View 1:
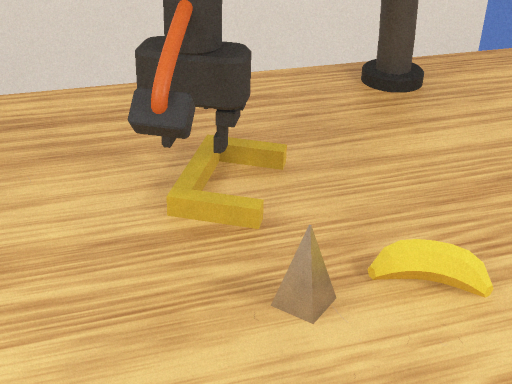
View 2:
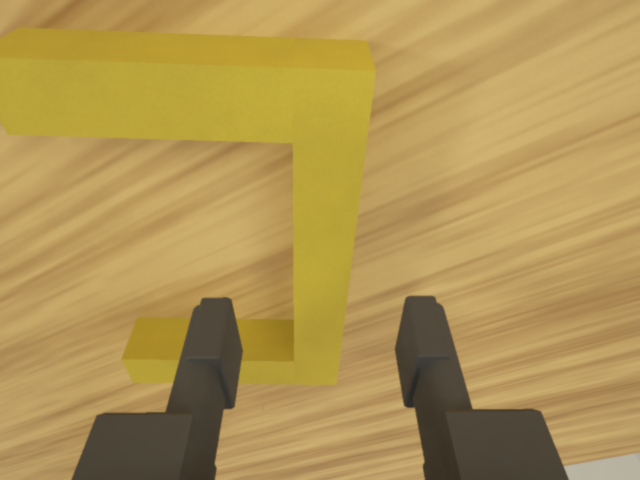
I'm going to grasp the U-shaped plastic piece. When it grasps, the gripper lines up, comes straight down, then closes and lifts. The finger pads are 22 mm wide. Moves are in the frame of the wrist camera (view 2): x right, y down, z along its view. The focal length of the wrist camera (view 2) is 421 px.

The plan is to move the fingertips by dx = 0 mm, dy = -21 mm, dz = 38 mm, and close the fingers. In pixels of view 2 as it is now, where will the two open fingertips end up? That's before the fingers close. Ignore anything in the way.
(257, 246) and (379, 245)

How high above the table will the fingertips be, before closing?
9 mm

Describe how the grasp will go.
It's held firmly, and lifts cleanly.
